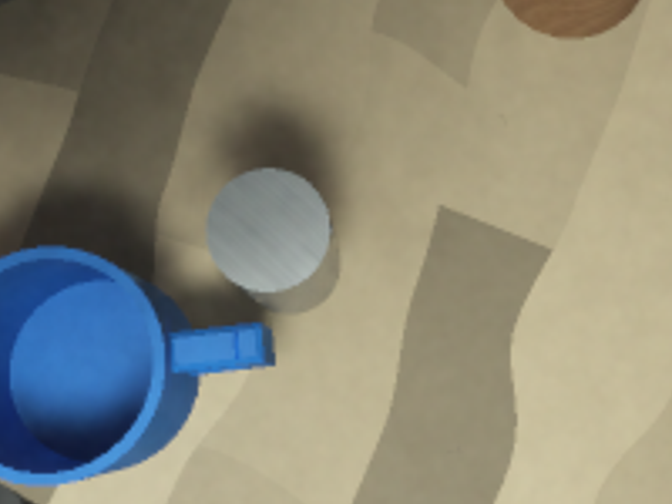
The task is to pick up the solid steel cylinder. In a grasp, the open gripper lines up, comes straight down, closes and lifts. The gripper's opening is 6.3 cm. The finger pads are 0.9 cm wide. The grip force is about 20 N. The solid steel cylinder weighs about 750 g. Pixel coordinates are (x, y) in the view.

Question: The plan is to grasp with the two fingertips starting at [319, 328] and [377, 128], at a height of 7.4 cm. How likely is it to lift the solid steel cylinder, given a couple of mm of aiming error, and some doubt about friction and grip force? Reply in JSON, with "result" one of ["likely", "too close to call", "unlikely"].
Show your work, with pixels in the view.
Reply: Way in: clear.
The fingers overlap it by 2.4 cm from their tips.
They only catch its edge, so the first finger pushes it aside.
Answer: {"result": "unlikely"}
